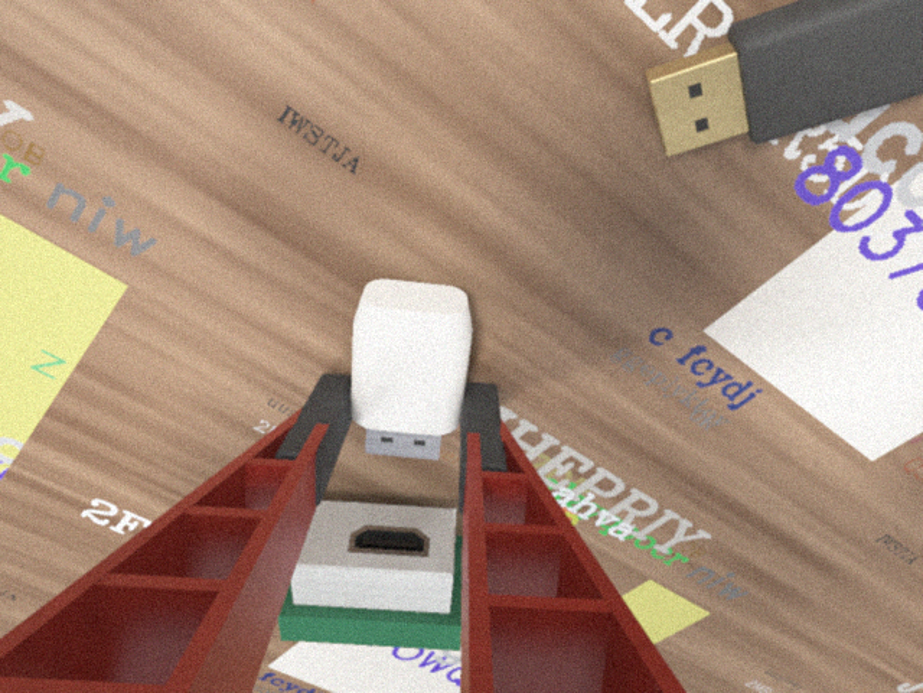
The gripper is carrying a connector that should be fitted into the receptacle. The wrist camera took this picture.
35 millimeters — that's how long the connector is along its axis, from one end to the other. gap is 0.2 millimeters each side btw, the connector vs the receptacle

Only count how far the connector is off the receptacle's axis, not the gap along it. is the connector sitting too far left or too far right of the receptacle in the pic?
too far right
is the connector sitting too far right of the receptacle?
yes
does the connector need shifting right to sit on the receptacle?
no
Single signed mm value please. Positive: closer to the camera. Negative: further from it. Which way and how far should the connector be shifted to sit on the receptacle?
3.9
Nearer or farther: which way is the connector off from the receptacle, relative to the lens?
Farther
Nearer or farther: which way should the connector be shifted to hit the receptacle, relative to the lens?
Nearer
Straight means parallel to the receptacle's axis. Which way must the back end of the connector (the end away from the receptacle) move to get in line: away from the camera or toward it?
Toward it
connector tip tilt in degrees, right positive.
-2.4
